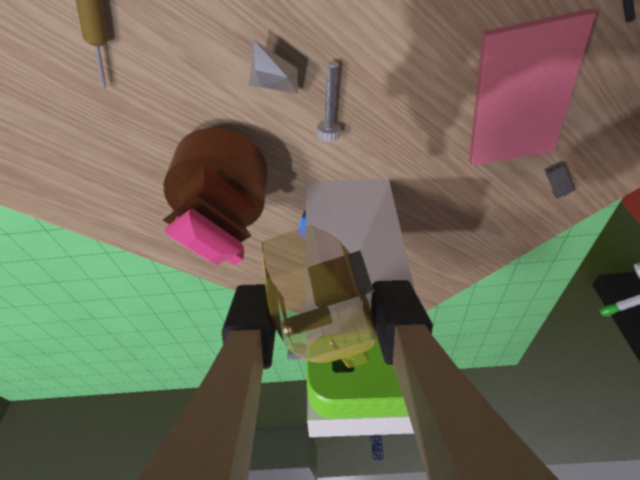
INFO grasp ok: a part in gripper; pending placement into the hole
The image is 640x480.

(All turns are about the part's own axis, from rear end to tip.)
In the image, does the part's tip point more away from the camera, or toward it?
Away
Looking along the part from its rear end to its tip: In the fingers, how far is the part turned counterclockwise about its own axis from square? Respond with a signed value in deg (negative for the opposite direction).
9
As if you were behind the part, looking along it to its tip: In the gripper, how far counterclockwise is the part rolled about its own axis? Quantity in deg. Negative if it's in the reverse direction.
9
